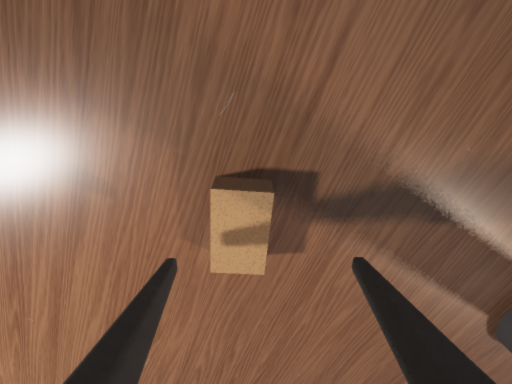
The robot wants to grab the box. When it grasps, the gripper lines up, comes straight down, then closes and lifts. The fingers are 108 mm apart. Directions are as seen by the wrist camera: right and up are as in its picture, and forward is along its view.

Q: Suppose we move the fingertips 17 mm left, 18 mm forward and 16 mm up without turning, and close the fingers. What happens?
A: It's held firmly, and lifts cleanly.

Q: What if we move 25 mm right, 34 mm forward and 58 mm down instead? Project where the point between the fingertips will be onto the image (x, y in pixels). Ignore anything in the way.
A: (296, 325)

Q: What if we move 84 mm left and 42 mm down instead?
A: (129, 332)
